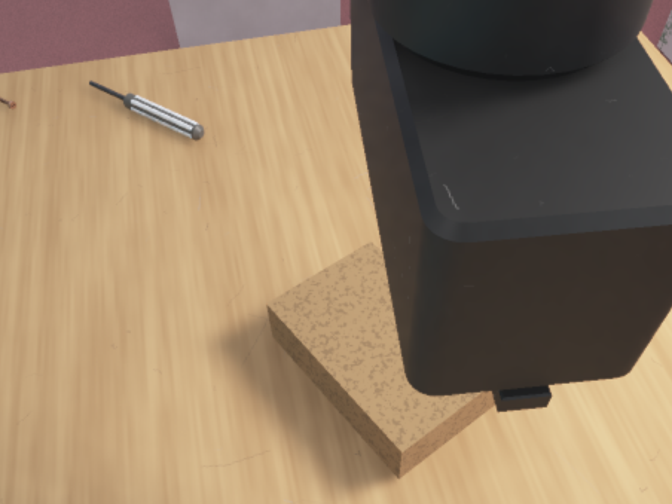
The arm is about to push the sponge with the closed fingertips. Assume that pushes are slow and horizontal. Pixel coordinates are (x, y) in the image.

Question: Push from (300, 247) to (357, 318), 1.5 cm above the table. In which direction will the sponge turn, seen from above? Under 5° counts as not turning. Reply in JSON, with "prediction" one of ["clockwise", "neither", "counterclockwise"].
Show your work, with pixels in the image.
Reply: In the image, it goes mostly down.
The center of mass is at (383, 351).
The push's line passes through the center of mass.
Pushing down, through the center of mass, slides it with almost no turn.
Answer: {"prediction": "neither"}
